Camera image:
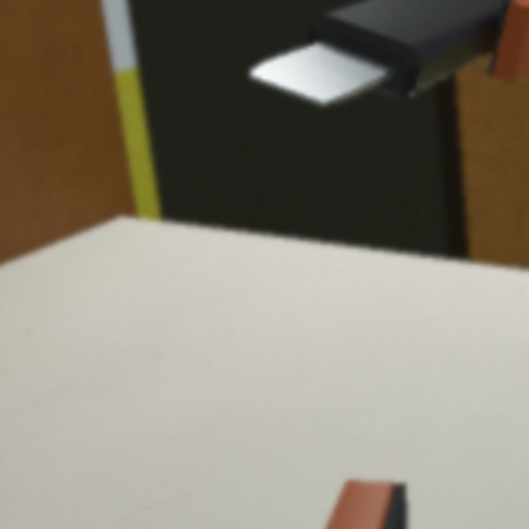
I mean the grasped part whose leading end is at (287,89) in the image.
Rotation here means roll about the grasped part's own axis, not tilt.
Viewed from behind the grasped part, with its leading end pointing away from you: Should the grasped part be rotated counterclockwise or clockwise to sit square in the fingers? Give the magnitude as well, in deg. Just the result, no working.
Clockwise, 3°
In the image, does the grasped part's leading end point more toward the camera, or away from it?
Toward
